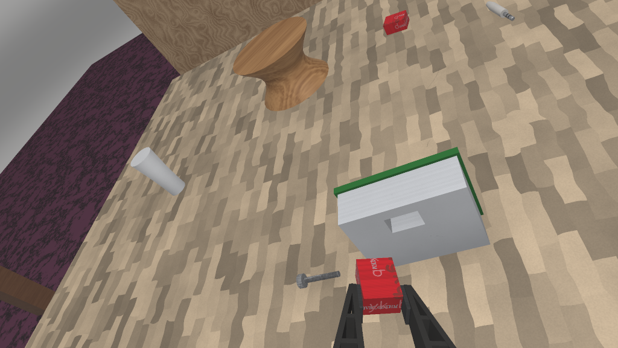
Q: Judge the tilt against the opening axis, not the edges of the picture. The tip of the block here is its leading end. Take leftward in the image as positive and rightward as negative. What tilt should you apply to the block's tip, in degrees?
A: -7°
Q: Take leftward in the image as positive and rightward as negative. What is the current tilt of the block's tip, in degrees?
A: 7°
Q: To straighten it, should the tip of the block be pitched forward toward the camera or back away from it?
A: The tip should be pitched forward toward the camera.
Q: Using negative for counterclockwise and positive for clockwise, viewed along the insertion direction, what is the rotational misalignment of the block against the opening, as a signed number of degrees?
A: +28°
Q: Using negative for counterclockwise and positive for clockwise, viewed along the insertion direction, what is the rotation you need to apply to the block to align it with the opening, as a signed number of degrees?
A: -28°
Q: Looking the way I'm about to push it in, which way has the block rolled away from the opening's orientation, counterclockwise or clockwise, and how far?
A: Clockwise, 28°.
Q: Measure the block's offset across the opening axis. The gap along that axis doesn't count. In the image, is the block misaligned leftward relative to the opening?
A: Yes
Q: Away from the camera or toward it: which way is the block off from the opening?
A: away
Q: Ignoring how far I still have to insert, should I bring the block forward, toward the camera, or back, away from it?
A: I should bring it forward.
